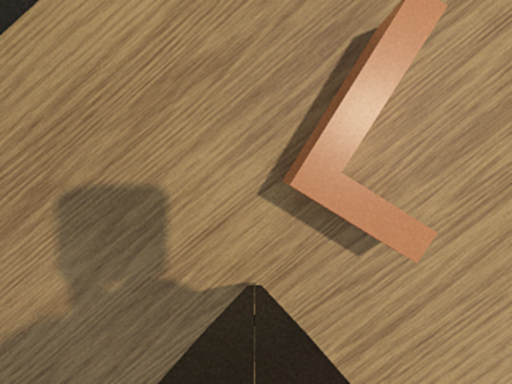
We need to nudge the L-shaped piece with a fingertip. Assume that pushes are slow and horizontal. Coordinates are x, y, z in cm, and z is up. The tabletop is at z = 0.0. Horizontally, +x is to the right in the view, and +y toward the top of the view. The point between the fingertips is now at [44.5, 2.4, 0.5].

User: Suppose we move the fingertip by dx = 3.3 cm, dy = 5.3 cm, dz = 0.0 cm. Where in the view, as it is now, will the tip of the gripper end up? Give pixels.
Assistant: [324, 183]

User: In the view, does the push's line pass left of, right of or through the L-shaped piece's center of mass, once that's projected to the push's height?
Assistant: Through it

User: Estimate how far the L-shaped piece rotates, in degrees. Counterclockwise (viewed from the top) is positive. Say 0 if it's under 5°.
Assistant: 0
